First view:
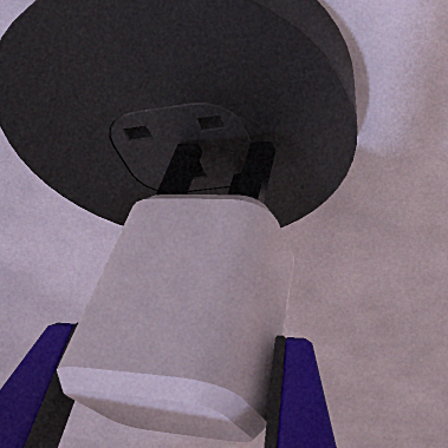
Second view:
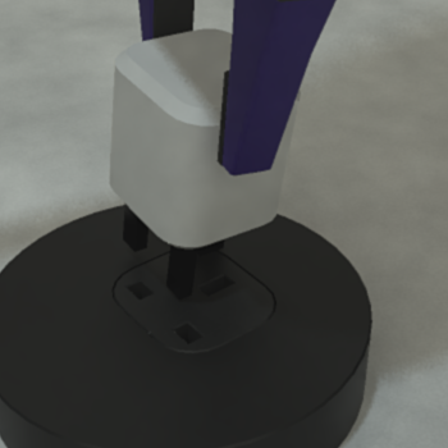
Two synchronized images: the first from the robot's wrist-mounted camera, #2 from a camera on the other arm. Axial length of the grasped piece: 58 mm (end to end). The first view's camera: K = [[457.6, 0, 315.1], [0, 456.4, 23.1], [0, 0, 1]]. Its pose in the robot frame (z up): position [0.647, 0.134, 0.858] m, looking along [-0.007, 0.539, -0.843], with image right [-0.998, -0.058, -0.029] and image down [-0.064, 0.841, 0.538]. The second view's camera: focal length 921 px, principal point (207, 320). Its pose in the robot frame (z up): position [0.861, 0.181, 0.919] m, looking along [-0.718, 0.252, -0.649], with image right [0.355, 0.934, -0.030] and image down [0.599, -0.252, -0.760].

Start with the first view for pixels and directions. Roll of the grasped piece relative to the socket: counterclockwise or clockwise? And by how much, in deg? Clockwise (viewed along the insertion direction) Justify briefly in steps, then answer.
Across its leading end, its midline runs from (192, 166) to (282, 165)
Matched to the socket, that would run from (193, 166) to (282, 164)
So it's rolled about 1° clockwise
Answer: clockwise, 1°
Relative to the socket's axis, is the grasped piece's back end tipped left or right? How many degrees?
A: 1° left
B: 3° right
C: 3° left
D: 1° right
C
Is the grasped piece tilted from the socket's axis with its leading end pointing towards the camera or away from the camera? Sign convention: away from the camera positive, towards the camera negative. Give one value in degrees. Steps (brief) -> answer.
Leading end at (236, 165)
50 mm back along its center line: (175, 370)
If it were straight, that would be at (193, 362)
The difference has a component of 14.3 px away from the camera
At about 2.1 px/mm, that's 14.3 / 2.1 = 6.8 mm
Its back end leans asin(6.8 / 50) = 8° that way, so its leading end points towards the camera
Answer: -8
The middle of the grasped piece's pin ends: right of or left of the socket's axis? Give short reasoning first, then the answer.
Leading end at (236, 165), socket at (185, 151)
Gap along the axis ≈ 1.3 mm
Pushed straight in, it lands at (237, 162)
Its miss has a component of 52.7 px right
Scale that way ≈ 3.43 px/mm
Offset = 52.7 / 3.43 = 15.4 mm
Answer: right
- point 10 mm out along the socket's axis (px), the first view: (176, 179)
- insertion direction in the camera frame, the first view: [0.03, -0.54, 0.84]
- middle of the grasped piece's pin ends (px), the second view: (185, 257)
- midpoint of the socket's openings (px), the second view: (193, 295)
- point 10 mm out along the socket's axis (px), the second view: (191, 265)
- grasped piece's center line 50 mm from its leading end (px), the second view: (205, 95)
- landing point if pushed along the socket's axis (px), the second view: (185, 261)
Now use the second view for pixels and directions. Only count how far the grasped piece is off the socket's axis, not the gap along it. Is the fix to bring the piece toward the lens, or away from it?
Toward the lens, 15.3 mm.
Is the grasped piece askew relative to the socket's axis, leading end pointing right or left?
left
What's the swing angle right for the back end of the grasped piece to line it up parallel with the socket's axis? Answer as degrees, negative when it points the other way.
-8
